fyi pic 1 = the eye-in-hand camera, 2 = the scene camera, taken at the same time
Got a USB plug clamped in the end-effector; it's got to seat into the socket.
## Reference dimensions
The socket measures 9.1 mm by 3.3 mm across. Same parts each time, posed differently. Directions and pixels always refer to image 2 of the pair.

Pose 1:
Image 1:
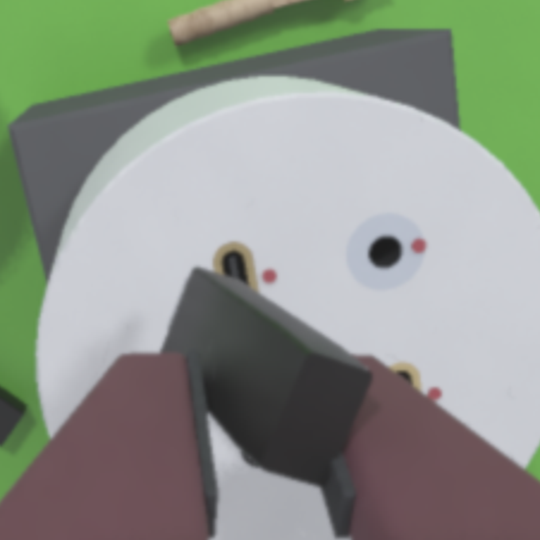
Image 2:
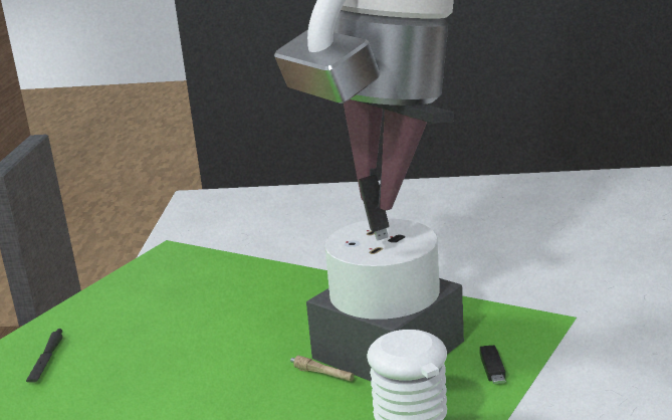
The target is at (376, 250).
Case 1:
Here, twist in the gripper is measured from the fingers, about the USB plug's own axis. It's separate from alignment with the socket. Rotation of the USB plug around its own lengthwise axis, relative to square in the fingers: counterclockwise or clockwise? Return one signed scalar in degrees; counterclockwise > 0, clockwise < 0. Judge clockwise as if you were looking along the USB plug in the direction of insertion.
-20

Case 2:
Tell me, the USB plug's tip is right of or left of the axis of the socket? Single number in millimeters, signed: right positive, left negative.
+4.6

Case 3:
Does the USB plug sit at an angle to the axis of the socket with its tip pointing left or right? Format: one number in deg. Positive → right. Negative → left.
+9
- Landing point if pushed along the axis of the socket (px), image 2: (383, 254)
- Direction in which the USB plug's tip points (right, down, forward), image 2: [0.22, 0.93, 0.28]
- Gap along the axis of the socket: 10.8 mm

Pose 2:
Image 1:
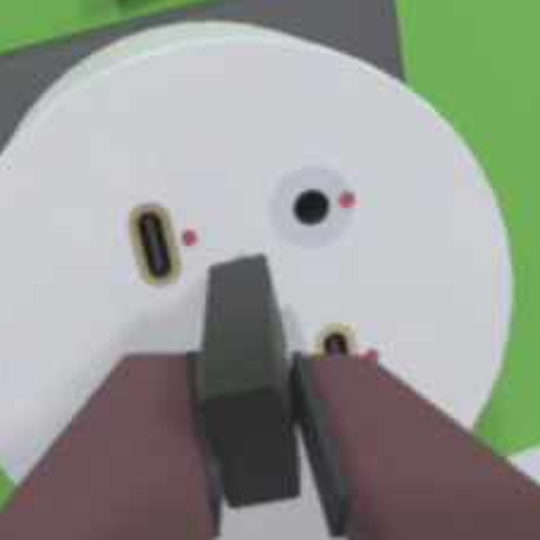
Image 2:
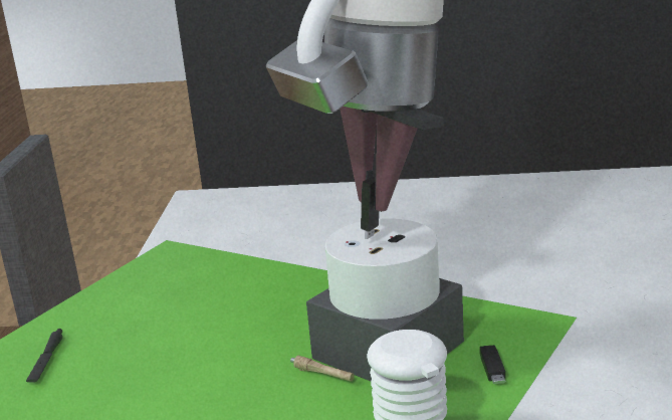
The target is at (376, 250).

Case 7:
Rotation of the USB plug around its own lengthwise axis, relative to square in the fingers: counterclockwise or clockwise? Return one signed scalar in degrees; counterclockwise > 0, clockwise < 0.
+16

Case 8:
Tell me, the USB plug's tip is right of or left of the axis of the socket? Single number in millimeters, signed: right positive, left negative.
-3.7

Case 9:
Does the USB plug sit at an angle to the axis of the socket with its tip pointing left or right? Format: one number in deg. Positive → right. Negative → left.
-5
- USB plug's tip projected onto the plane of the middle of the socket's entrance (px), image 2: (369, 244)
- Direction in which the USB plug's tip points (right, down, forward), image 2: [-0.04, 0.88, 0.48]
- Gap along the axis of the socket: 5.2 mm

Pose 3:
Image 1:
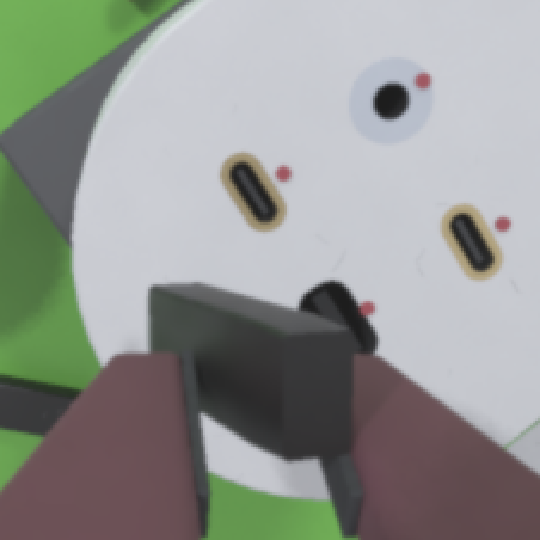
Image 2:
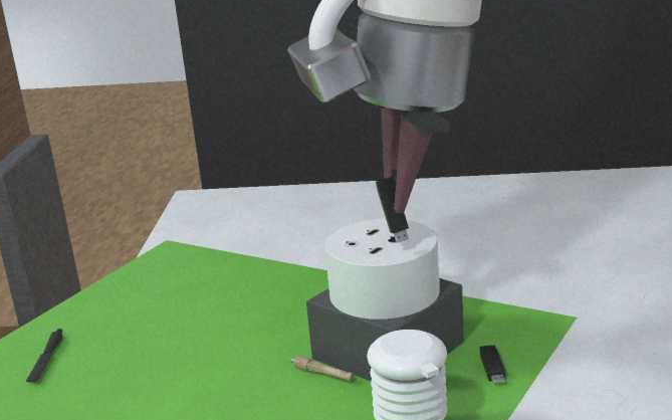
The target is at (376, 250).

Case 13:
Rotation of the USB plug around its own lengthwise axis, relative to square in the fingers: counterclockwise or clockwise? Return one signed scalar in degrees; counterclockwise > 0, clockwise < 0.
+1

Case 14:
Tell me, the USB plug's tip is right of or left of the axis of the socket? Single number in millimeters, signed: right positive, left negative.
+17.5

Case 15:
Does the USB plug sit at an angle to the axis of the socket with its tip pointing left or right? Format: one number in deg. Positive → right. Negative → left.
+13
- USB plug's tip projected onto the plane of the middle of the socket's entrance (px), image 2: (403, 254)
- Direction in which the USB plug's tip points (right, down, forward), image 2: [0.29, 0.94, 0.16]
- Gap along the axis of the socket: 9.3 mm
